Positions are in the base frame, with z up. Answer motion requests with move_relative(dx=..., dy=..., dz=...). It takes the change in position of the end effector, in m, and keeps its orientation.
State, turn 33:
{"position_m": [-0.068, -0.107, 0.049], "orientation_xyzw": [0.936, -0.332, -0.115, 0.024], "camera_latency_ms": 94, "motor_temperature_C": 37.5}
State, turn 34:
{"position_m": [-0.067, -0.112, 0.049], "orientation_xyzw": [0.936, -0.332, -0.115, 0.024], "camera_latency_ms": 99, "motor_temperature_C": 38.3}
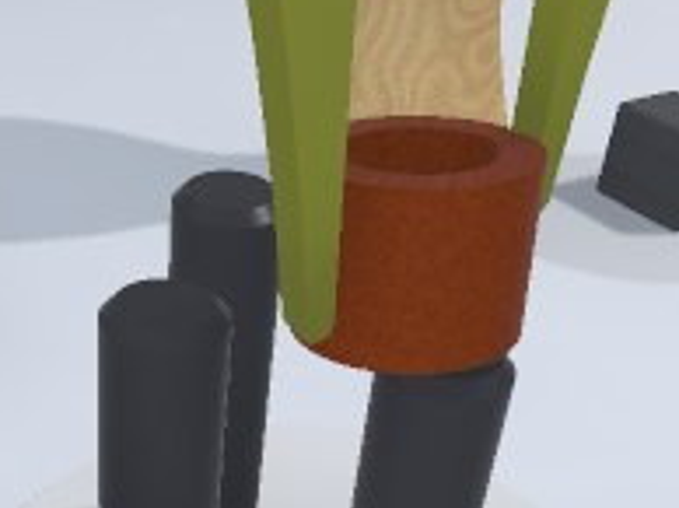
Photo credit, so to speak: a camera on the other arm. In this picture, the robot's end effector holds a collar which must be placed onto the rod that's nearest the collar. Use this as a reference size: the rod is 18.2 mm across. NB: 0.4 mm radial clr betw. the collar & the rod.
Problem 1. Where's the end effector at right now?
[-0.067, -0.112, 0.049]

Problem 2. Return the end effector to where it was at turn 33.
move_relative(dx=-0.001, dy=0.005, dz=0.000)
